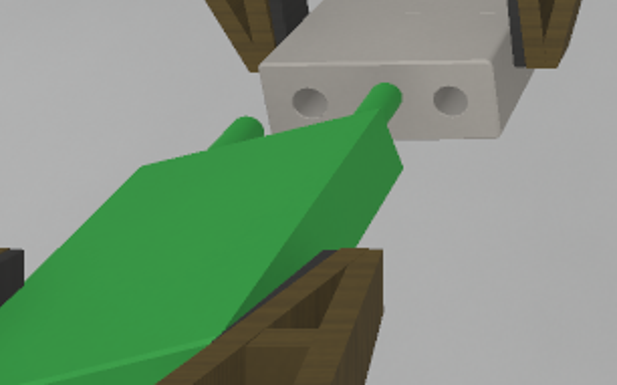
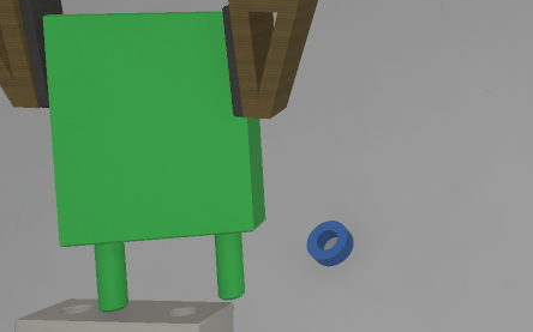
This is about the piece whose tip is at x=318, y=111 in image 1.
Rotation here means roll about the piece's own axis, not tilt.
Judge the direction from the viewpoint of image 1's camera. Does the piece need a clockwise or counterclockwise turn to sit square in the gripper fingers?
Clockwise
